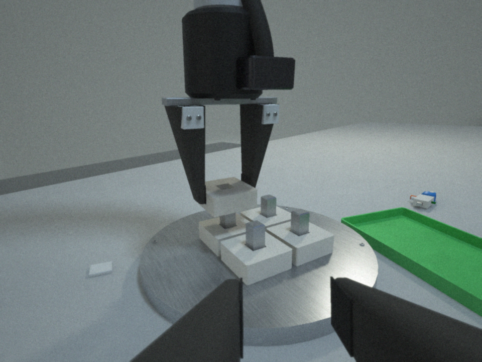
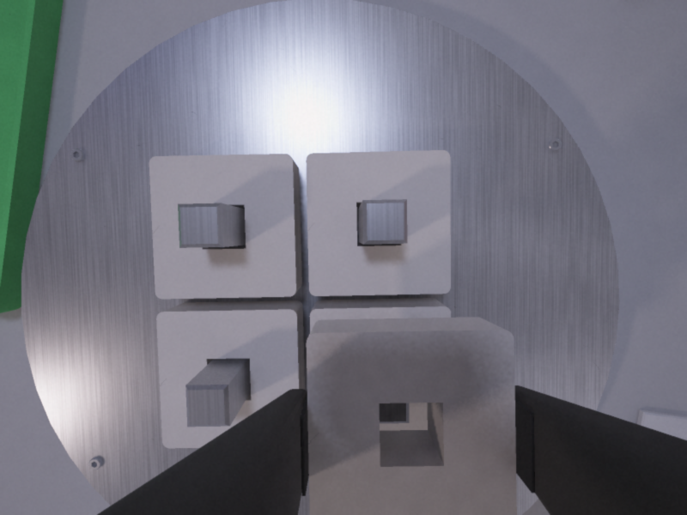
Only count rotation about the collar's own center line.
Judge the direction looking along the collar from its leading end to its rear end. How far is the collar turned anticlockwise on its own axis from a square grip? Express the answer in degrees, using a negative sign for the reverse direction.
0

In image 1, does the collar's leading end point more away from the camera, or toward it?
away
